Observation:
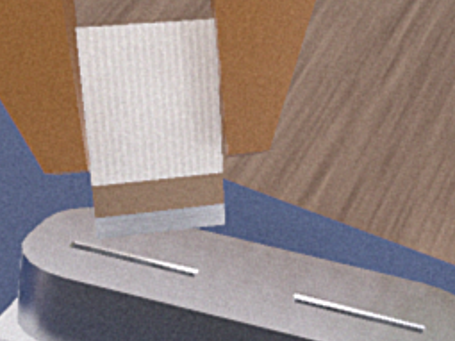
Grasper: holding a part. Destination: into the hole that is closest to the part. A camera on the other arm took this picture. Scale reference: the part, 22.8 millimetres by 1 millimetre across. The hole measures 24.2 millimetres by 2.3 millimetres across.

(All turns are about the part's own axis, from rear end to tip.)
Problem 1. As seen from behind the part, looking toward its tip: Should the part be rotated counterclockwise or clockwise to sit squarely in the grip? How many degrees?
Clockwise, 6.7°
